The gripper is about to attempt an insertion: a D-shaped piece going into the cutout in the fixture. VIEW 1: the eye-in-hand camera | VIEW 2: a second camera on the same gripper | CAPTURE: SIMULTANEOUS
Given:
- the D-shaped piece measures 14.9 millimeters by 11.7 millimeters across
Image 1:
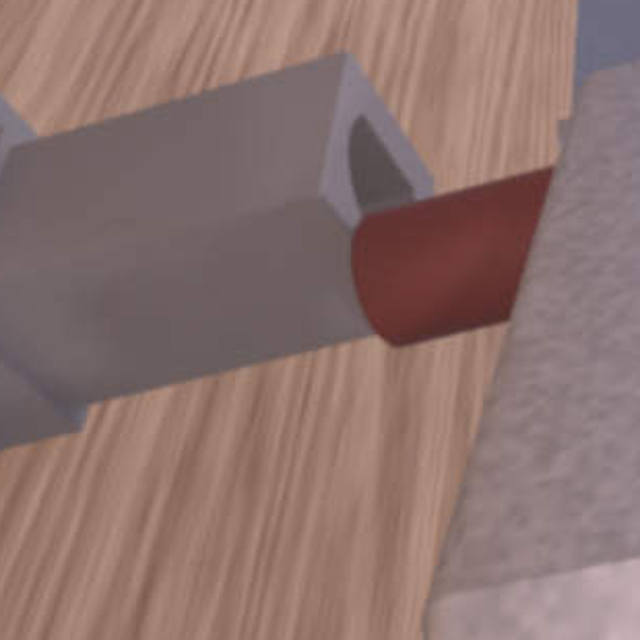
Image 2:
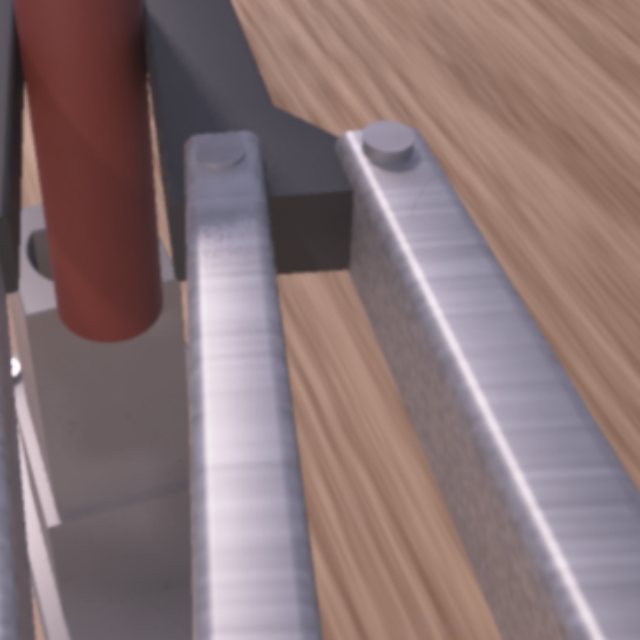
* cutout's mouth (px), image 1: [385, 186]
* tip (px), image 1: [382, 281]
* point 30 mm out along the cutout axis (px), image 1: [631, 121]
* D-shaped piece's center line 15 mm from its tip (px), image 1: [511, 248]
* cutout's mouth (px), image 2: [82, 244]
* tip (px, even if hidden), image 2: [110, 304]
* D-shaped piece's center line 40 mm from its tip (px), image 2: [85, 71]
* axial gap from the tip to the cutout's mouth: 0.0012 m
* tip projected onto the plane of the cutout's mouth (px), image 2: [110, 310]
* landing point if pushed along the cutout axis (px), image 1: [371, 283]
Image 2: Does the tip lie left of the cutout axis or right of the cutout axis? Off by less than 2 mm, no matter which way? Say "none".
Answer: right
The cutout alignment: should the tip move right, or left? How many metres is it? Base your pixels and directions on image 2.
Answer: left, 0.0029 m
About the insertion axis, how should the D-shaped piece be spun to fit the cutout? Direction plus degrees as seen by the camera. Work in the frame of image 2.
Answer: CCW 13°
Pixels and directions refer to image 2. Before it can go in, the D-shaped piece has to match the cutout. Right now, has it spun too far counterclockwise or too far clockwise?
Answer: clockwise
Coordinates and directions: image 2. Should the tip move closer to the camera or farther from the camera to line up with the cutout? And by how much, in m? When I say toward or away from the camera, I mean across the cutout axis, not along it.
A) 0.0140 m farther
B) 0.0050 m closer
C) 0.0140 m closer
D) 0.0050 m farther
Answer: A
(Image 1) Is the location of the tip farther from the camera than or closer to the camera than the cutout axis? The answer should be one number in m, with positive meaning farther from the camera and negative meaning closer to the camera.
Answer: -0.0101
